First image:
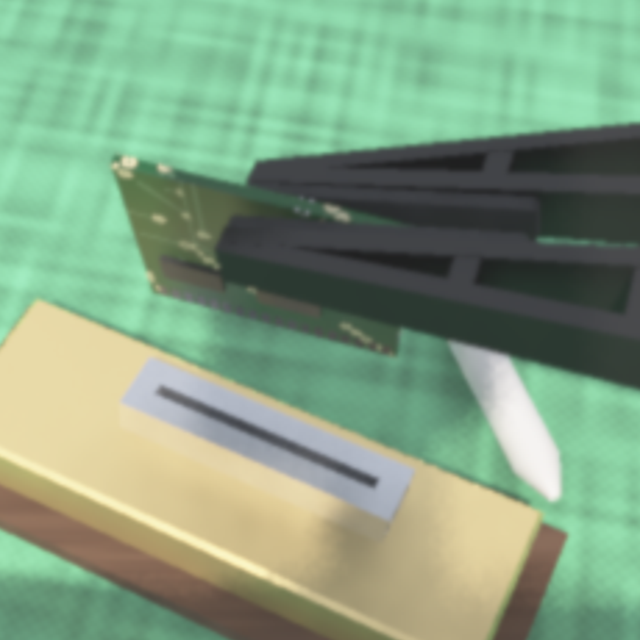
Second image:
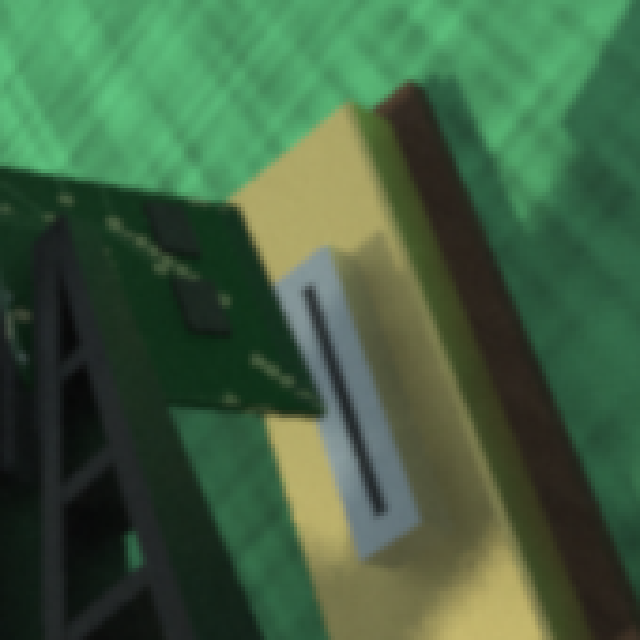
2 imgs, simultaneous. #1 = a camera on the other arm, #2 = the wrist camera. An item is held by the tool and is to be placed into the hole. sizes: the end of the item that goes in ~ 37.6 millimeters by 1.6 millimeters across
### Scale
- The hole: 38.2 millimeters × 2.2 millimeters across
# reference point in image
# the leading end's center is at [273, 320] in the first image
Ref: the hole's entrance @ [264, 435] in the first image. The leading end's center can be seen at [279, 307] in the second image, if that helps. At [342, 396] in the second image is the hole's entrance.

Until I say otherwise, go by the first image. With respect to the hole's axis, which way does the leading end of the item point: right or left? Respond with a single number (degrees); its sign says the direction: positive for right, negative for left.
+6
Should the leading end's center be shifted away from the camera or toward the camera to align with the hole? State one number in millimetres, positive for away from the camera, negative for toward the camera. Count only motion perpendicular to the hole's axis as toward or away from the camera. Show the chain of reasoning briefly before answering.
The first image: leading end at [273, 320], hole at [264, 435]
The second image: leading end at [279, 307], hole at [342, 396]
Let g be the gap along the axis, d the offset away from the first image's camera, and s the offset to the right in the first image
s ≈ -1.3 mm
In the first image it looks 17.0 mm out along the axis: 0.56 g + 0.83 d = 17.0
In the second image it looks 11.5 mm out along the axis: 0.69 g - 0.29 d - 0.66 s = 11.5
Solving: g = 18.7 mm, d = 7.8 mm
Answer: -7.8
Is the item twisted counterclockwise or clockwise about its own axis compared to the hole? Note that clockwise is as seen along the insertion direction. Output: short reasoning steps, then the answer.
Across its leading end, its midline runs from [154, 289] to [397, 353]
Matched to the hole, that would run from [161, 275] to [391, 368]
So it's rolled about 8° counterclockwise
Answer: counterclockwise
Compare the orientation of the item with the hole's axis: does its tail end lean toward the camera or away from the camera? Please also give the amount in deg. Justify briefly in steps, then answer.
If it were straight, the item would be seen about 40° from end-on
It's seen about 23° from end-on
Its tail end leans 40 - 23 = 17° toward the camera, so its leading end points away from the camera
Answer: toward, 17°
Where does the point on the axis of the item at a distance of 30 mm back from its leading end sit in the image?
[263, 227]
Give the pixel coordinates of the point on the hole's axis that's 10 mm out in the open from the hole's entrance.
[270, 398]
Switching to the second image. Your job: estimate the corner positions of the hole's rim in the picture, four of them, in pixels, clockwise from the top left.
[301, 290], [312, 282], [387, 510], [375, 519]
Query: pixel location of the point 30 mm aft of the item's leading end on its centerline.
[61, 278]
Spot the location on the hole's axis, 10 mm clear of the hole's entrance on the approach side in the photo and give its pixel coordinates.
[292, 377]
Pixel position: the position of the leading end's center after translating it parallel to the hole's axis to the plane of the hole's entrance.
[373, 346]
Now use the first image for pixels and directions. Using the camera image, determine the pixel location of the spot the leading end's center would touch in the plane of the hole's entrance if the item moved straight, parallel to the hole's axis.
[262, 394]
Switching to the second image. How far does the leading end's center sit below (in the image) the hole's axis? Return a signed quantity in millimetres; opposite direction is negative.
-7.8
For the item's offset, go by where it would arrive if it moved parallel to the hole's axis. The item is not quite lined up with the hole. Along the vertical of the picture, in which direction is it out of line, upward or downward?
Upward
